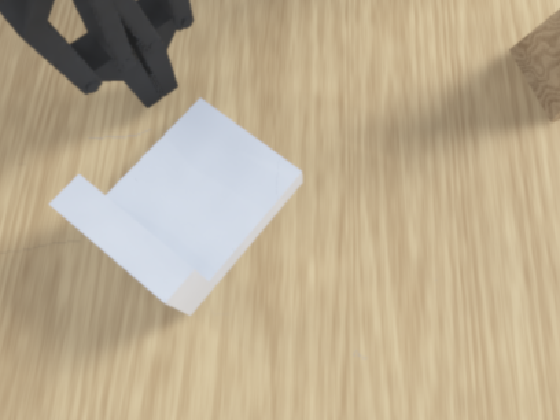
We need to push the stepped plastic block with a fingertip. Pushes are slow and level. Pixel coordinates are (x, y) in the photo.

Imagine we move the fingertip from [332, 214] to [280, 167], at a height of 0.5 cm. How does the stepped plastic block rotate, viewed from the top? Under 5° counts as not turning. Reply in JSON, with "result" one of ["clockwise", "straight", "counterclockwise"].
{"result": "counterclockwise"}
